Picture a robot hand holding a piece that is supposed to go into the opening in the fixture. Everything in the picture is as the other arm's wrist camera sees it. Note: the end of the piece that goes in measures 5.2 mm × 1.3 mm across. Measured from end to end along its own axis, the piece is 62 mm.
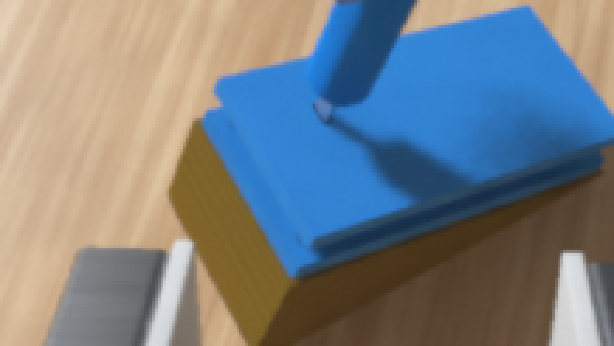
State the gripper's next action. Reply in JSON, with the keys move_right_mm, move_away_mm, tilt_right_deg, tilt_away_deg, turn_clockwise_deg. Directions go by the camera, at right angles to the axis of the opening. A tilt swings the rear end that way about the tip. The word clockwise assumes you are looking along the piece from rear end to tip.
{"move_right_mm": 0.0, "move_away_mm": 0.0, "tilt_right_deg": 0, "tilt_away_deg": 0, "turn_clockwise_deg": 0}
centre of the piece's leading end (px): [322, 113]
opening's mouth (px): [321, 114]
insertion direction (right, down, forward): [-0.33, 0.62, 0.71]
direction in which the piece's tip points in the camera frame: [-0.33, 0.62, 0.71]
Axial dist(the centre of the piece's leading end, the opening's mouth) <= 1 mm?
yes
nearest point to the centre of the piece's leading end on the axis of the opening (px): [322, 113]
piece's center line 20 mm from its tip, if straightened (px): [352, 50]
